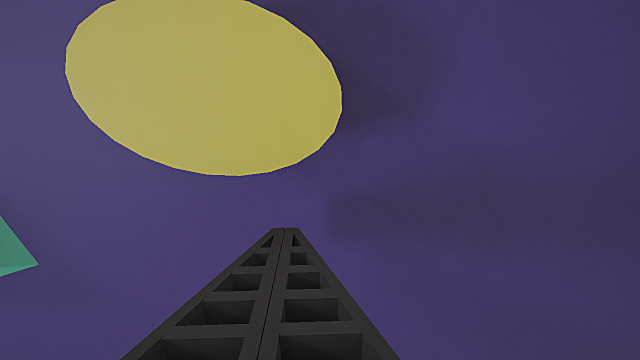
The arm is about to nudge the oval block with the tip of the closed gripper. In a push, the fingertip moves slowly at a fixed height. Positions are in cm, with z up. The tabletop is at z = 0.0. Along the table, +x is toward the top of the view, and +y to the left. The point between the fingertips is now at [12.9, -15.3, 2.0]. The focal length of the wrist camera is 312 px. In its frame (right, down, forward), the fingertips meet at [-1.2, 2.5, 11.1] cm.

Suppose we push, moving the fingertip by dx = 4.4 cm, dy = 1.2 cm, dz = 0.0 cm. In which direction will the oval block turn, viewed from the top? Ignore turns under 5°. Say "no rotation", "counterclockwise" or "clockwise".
no rotation

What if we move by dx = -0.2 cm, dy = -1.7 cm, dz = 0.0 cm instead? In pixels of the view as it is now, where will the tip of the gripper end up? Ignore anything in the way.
[334, 252]
